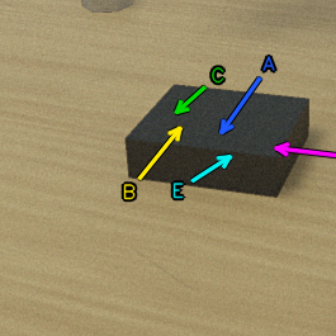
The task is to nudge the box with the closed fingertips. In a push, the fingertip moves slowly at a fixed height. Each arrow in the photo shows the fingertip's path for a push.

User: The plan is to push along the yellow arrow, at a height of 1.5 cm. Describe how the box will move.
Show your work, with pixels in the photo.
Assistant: The push goes from (139, 178) to (179, 128).
In the photo, it goes mostly up.
The center of mass is at (221, 136).
The push's line passes left of the center of mass.
Pushing up, left of the center of mass, turns it clockwise.
Answer: It slides, and turns clockwise by about 30° (seen from above).
